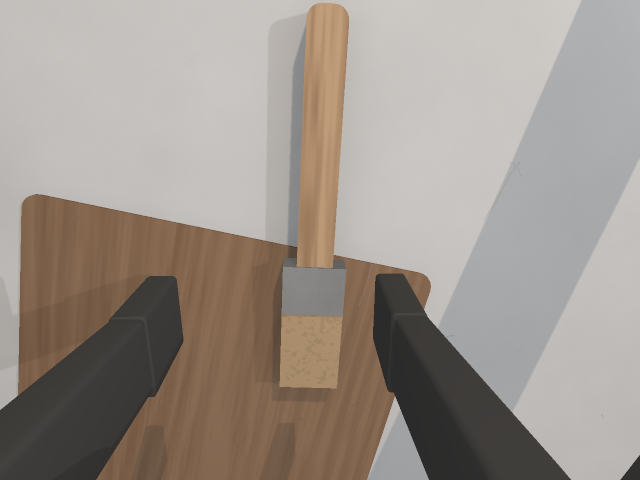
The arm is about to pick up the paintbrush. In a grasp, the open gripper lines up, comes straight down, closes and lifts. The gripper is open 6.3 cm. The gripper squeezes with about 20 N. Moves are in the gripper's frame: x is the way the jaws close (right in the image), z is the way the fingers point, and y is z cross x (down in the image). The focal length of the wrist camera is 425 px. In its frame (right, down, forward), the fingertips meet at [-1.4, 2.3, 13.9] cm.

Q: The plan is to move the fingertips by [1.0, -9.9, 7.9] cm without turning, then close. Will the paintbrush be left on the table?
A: No.

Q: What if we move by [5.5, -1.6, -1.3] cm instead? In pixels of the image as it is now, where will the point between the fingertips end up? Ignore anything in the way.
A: [461, 277]

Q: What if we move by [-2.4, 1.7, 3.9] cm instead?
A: [229, 304]

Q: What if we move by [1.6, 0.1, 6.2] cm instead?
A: [321, 248]

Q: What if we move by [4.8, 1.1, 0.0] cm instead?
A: [420, 337]
